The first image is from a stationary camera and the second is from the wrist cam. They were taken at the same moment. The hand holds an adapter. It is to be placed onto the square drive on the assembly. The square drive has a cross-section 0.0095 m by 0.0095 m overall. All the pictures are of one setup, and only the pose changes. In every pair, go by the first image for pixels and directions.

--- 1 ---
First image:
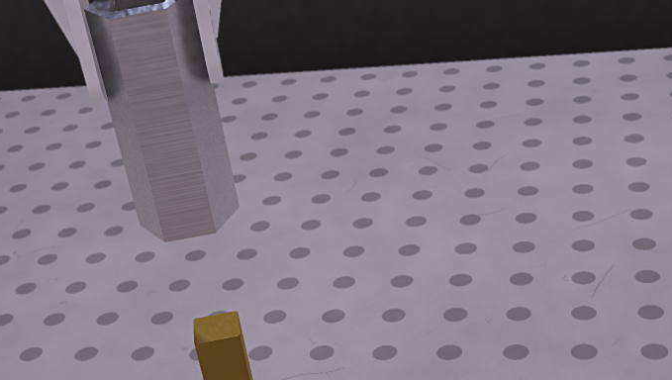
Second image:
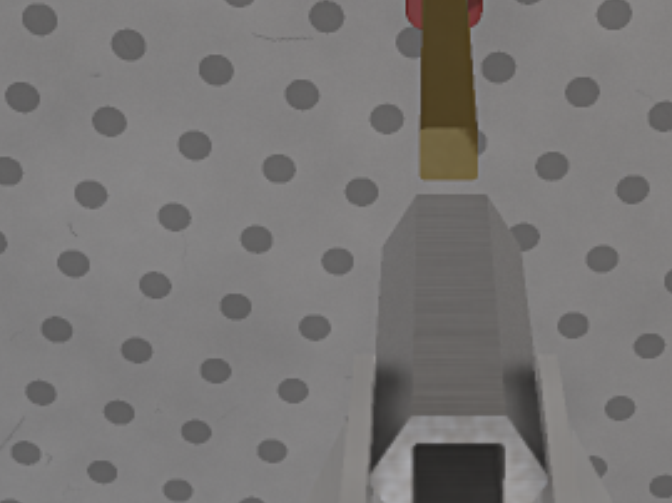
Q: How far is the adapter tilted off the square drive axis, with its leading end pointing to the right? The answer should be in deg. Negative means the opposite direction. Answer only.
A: 0
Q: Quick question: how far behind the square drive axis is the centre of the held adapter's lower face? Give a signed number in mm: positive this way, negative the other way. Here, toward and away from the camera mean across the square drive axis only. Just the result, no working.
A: 0.0

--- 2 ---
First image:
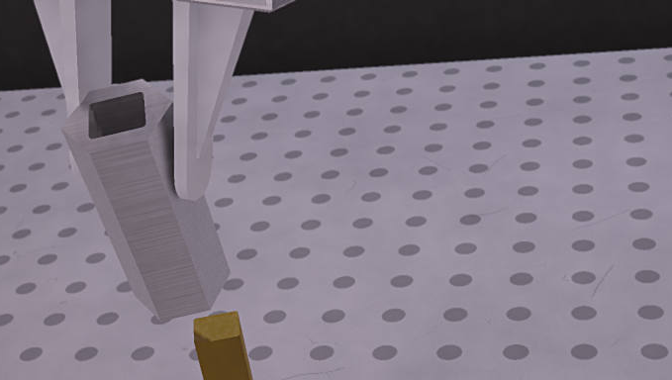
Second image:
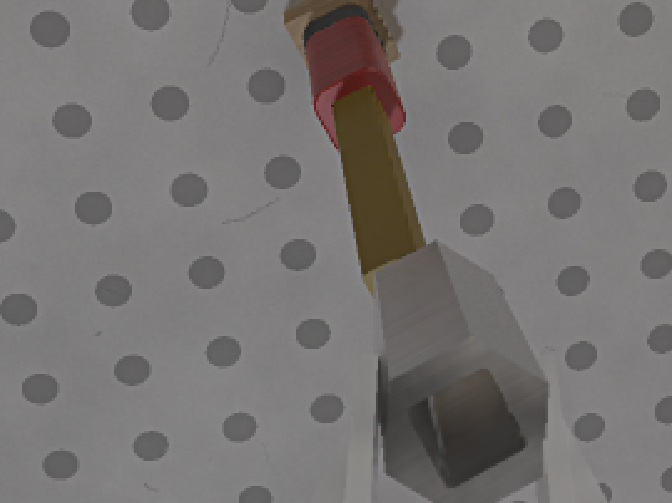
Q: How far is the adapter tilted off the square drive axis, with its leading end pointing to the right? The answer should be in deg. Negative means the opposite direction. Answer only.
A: 5
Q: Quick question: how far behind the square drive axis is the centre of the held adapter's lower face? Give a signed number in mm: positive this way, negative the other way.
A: -1.8

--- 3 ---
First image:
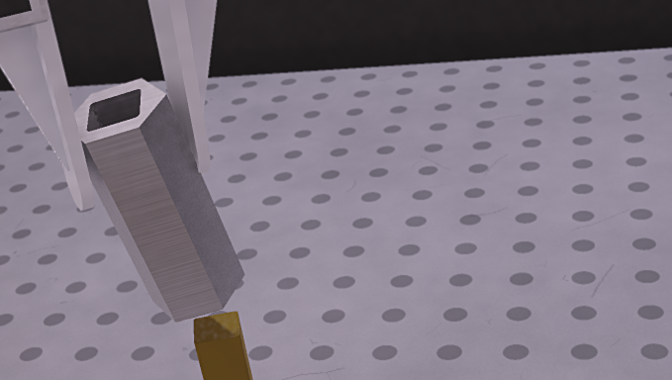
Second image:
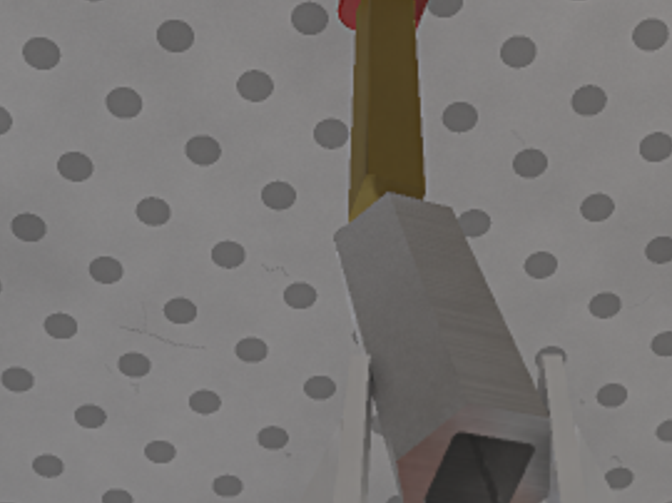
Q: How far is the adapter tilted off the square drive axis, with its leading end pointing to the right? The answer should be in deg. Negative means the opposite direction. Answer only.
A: 9

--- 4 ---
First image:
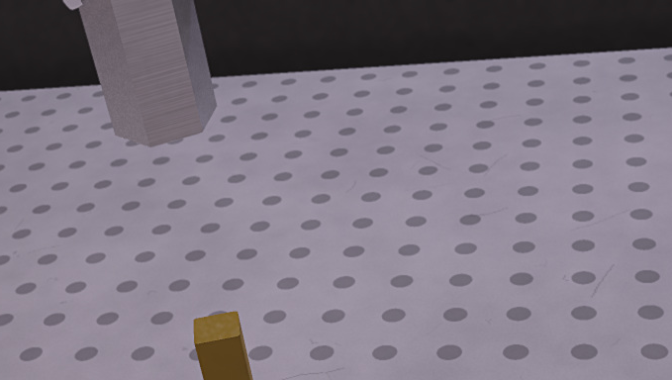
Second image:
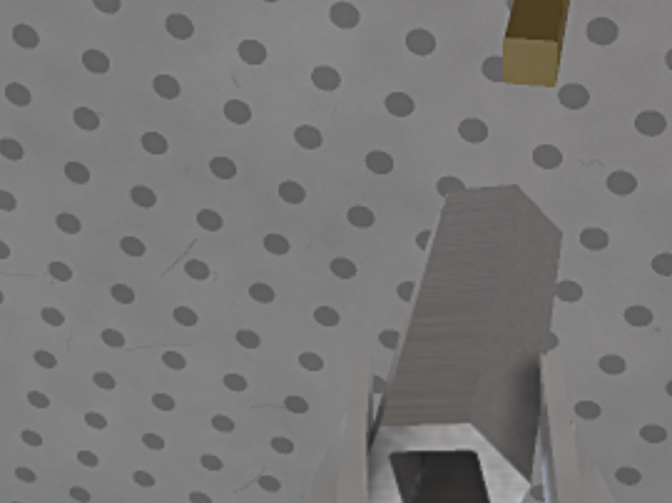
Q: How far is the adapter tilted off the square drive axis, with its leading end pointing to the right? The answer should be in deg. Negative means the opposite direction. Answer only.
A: 1

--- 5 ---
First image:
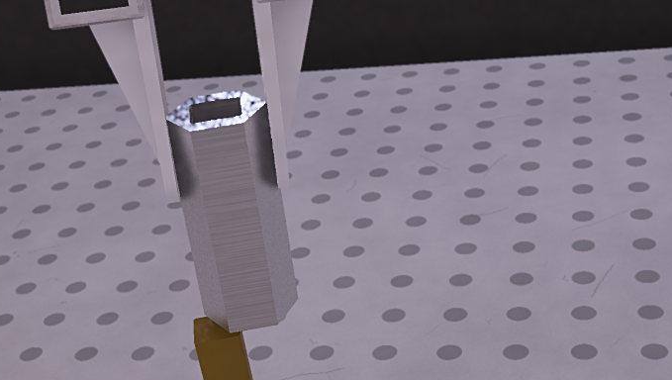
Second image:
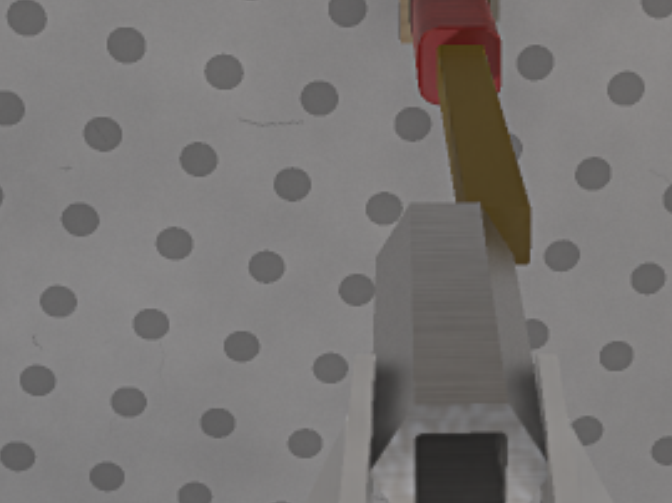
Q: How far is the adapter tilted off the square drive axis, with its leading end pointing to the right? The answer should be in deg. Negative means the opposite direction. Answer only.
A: -2
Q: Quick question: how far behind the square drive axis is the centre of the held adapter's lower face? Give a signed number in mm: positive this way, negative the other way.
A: 1.1
